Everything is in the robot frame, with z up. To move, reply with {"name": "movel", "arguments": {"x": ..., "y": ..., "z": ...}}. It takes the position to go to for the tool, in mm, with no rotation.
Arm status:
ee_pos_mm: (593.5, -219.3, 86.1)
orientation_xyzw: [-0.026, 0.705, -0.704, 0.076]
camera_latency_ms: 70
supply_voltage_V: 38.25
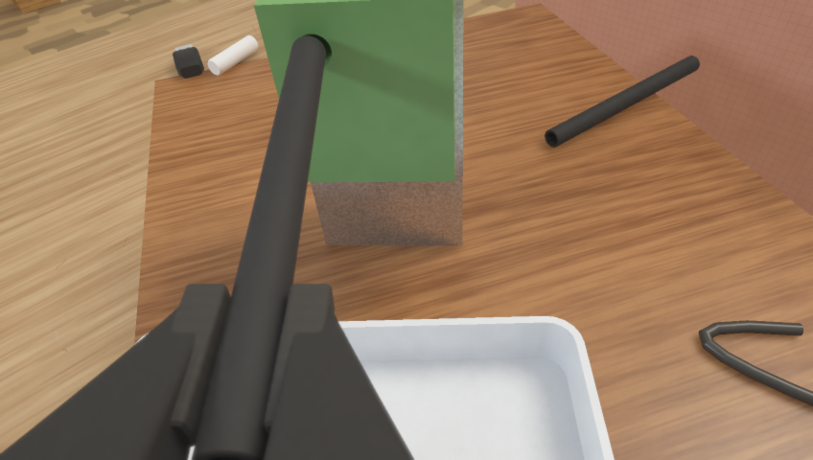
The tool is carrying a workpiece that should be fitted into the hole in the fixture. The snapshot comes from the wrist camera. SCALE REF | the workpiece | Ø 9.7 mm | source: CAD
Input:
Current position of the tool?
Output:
(593.5, -219.3, 86.1)
